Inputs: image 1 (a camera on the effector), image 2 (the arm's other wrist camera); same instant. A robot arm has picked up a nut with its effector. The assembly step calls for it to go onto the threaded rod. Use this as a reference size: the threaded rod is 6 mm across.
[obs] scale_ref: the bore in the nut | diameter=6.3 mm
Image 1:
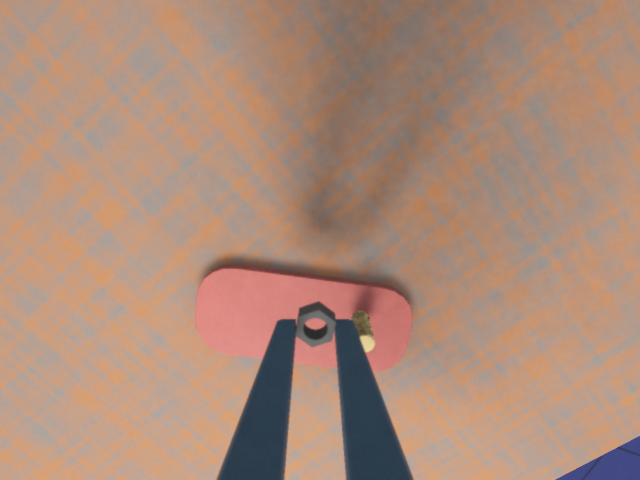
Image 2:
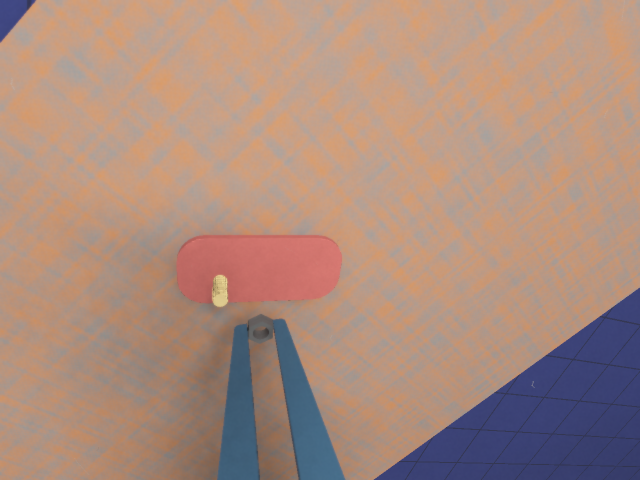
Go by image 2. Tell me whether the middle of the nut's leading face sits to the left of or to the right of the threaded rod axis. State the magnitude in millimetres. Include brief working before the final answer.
Leading end at (259, 324), threaded rod at (220, 301)
Gap along the axis ≈ 4.8 mm
Pushed straight on, it lands at (258, 317)
Its miss has a component of 37.2 px right
Scale that way ≈ 2.54 px/mm
Offset = 37.2 / 2.54 = 14.6 mm
Answer: right, 14.6 mm
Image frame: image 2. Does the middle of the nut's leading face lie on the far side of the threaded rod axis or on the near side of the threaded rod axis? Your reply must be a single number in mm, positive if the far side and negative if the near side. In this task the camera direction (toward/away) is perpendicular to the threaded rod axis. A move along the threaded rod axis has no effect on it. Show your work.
Image 2: leading end at (259, 324), threaded rod at (220, 301)
Image 1: leading end at (315, 319), threaded rod at (364, 344)
Let g be the gap along the axis, d the offset away from image 2's camera, and s the offset to the right in image 2
s ≈ 14.6 mm
In image 2 it looks 10.0 mm out along the axis: 0.58 g + 0.81 d - 0.06 s = 10.0
In image 1 it looks -8.5 mm out along the axis: 0.55 g - 0.81 d - 0.21 s = -8.5
Solving: g = 4.8 mm, d = 10.0 mm
Answer: +10.0
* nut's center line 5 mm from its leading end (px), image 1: (315, 328)
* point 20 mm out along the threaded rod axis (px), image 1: (373, 391)
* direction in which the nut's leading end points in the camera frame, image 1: [0.00, -0.31, 0.95]
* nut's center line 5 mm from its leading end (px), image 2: (260, 332)
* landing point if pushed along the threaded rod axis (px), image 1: (315, 310)
